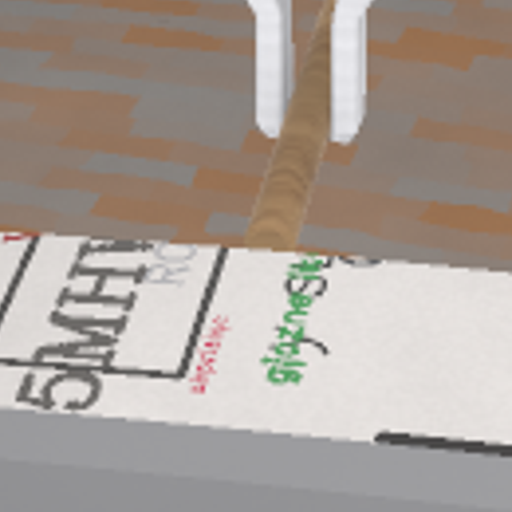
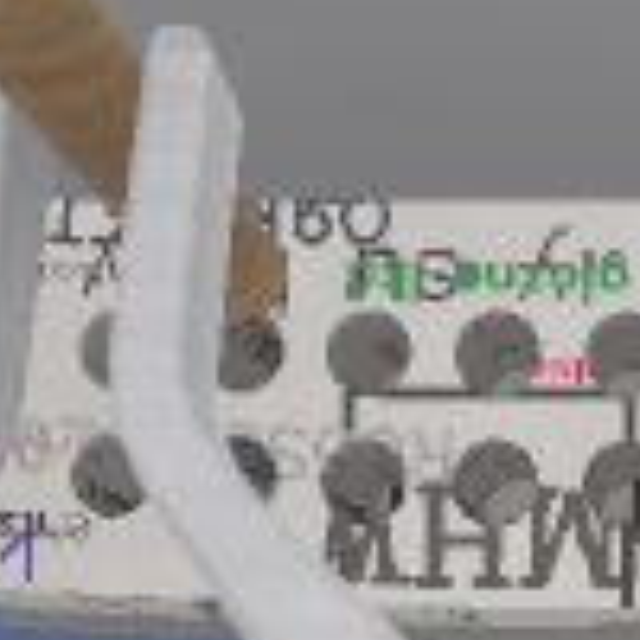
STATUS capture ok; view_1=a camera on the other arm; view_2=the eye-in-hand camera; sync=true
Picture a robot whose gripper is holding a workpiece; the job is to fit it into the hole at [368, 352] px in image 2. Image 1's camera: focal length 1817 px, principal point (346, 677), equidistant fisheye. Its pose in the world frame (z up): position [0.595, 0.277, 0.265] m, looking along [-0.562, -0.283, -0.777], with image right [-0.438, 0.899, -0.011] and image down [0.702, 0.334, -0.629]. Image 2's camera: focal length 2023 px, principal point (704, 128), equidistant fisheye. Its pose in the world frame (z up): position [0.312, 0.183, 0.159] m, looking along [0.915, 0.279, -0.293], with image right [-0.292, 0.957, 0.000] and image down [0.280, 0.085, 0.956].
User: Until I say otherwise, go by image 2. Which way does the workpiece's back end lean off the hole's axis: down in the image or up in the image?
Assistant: up
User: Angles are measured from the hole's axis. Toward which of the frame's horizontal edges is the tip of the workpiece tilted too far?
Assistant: Toward the bottom edge
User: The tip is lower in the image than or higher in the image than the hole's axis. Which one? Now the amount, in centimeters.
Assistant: lower, 0.01 cm
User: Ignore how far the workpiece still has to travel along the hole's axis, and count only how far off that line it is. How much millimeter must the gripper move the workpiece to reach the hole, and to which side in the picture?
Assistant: 4.2 mm to the right
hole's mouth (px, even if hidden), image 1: (262, 390)
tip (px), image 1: (268, 245)
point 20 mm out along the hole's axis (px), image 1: (294, 278)
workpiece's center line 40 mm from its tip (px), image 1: (320, 83)
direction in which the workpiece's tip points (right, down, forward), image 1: [-0.14, 0.74, -0.66]
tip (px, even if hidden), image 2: (243, 278)
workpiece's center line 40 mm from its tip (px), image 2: (54, 54)
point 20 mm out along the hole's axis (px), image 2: (321, 297)
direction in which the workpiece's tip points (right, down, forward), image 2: [0.01, 0.34, 0.94]
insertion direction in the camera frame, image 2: [0.00, 0.29, 0.96]
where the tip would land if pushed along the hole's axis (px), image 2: (315, 352)
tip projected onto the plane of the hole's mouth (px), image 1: (225, 386)
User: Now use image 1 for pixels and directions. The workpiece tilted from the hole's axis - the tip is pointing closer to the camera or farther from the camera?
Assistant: closer
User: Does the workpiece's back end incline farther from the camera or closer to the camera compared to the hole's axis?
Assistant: farther
